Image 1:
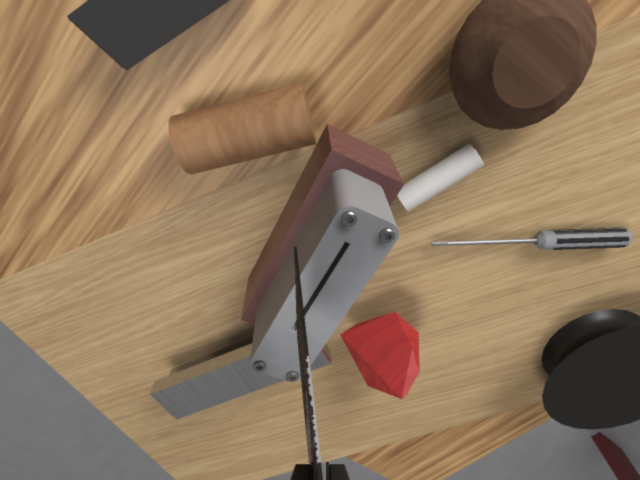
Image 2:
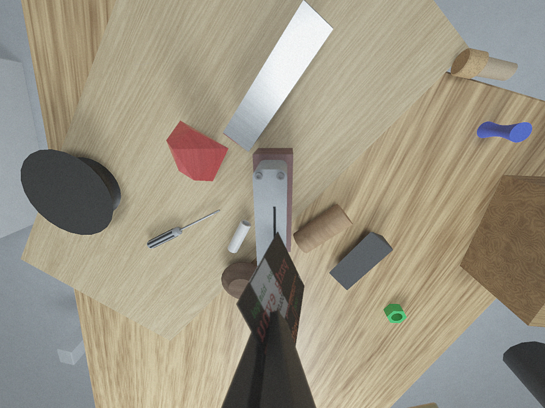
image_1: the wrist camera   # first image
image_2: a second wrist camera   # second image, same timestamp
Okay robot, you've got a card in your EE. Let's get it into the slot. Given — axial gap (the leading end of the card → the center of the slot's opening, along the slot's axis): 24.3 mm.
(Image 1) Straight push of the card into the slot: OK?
No. Swing the card's tail end 5° to the left and 12° nearer to the camera, pivoting on its tip. Turn it 27° clockwise, as seen from its tail end. Move the card 9 mm to the right and 16 mm further from the camera. Then push it straight in.
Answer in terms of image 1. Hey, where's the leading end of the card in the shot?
(296,296)
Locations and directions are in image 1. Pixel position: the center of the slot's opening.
(318,290)
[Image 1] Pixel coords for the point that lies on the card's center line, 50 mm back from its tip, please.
(309,426)
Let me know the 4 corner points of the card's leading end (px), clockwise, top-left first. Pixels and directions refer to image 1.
(294,248), (296,248), (299,334), (296,335)
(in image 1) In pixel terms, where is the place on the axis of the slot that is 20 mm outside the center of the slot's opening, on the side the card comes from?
(319,320)
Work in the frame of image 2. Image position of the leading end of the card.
(291,259)
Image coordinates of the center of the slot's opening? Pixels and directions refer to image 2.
(274,233)
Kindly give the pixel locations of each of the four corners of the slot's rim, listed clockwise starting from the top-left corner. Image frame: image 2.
(273,206), (275,206), (276,257), (273,257)
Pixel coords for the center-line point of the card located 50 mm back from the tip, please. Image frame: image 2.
(279,299)
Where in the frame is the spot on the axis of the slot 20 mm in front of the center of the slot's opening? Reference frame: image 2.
(273,245)
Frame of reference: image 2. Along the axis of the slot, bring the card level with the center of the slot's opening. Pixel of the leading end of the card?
(290,243)
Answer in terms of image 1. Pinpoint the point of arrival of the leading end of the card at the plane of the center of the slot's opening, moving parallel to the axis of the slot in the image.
(297,260)
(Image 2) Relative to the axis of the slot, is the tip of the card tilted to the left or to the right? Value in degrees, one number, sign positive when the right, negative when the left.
10
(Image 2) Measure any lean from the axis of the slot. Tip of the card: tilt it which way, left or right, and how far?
10° to the left
